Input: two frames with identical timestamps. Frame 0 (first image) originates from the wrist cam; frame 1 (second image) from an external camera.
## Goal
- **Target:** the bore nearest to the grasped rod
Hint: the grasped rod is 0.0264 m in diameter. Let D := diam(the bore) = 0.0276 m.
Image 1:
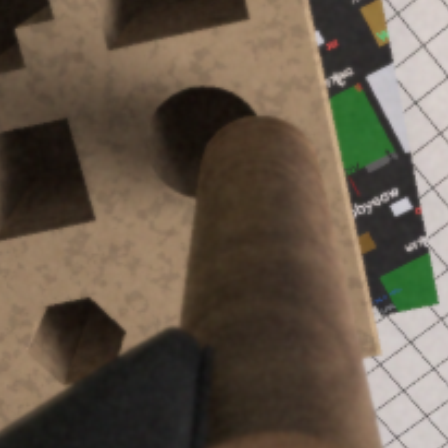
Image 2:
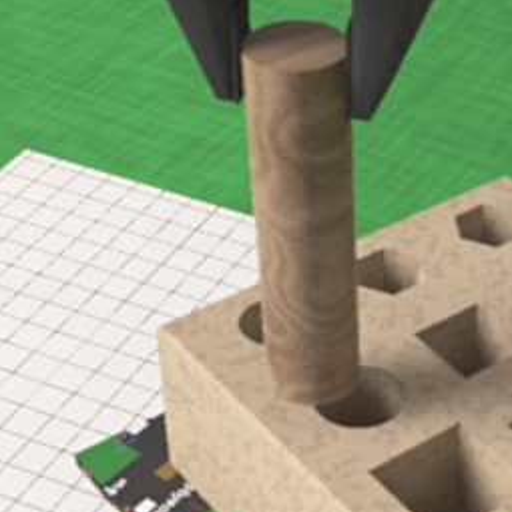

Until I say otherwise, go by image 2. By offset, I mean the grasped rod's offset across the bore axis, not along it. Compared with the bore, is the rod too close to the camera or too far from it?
Too close
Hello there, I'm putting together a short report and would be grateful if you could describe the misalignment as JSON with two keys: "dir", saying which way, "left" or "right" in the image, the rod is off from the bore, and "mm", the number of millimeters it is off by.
{"dir": "left", "mm": 12.9}
